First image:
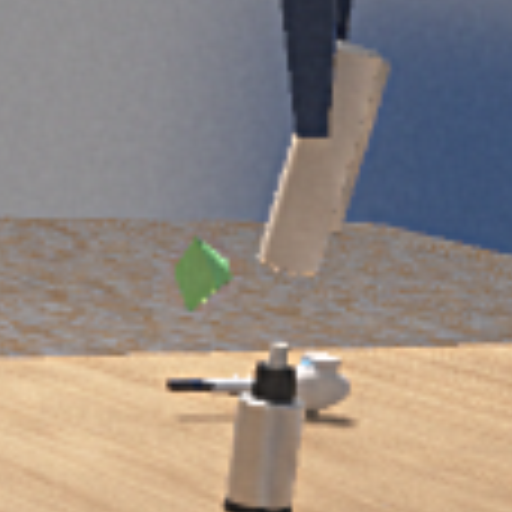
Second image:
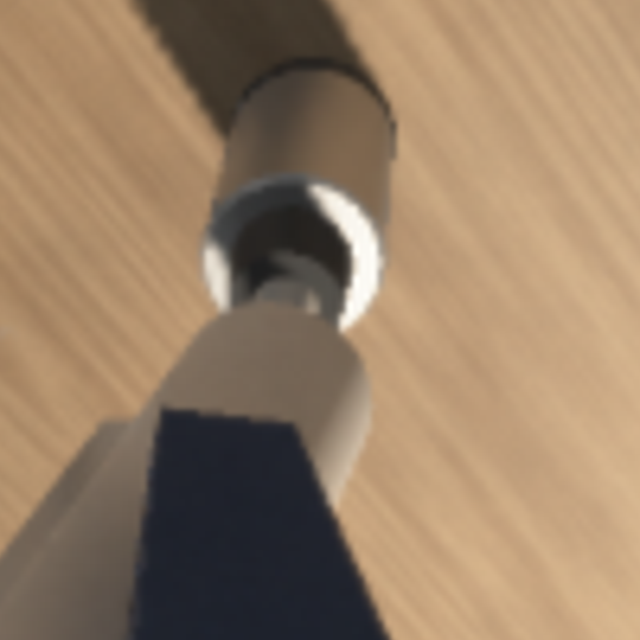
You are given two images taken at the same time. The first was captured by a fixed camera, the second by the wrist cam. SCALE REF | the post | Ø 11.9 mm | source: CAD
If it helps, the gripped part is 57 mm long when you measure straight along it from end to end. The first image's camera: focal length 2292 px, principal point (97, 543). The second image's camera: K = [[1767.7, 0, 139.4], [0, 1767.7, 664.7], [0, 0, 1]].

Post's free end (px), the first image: (279, 343)
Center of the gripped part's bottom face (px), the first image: (287, 264)
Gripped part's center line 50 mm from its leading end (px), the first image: (344, 74)
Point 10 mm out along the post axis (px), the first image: (284, 305)
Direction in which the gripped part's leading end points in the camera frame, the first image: [-0.25, 0.90, 0.36]
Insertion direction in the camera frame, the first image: [-0.11, 0.96, 0.26]
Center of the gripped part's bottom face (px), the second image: (273, 396)
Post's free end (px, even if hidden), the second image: (279, 338)
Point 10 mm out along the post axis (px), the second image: (270, 394)
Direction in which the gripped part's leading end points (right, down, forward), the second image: [0.28, -0.51, 0.81]
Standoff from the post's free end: 21 mm
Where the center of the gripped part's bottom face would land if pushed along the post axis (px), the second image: (293, 273)
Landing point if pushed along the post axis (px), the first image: (276, 347)
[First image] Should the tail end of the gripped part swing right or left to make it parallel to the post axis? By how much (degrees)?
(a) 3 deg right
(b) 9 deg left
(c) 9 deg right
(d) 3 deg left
b
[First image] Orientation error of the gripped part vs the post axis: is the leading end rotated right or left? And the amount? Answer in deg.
Left, 9 deg
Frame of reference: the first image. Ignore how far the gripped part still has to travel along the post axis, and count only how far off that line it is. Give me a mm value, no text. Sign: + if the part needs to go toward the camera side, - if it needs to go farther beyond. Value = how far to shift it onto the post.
-6
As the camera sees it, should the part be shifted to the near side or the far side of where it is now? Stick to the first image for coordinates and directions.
the far side
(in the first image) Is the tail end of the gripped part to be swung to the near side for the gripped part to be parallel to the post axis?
No
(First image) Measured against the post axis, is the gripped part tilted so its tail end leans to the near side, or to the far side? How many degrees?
Near side, 6 deg
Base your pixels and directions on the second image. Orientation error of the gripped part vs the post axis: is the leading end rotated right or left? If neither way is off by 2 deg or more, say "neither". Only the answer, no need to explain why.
Right
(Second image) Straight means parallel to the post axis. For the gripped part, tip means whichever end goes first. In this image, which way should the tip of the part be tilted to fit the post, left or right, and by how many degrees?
Left, 9 degrees
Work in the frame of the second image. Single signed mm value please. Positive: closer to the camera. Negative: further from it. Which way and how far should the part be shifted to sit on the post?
-6
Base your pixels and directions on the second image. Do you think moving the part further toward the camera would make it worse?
Yes
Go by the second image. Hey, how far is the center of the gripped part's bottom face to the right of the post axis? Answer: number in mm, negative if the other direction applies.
0
